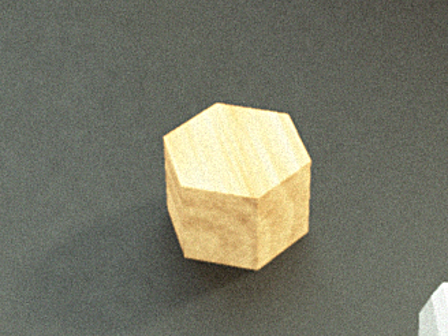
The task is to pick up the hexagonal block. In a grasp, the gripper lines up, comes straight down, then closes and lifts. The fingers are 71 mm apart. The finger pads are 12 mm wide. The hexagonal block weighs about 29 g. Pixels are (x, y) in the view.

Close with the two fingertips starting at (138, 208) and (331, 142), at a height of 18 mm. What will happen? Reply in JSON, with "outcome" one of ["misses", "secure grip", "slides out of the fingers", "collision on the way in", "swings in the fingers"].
{"outcome": "secure grip"}
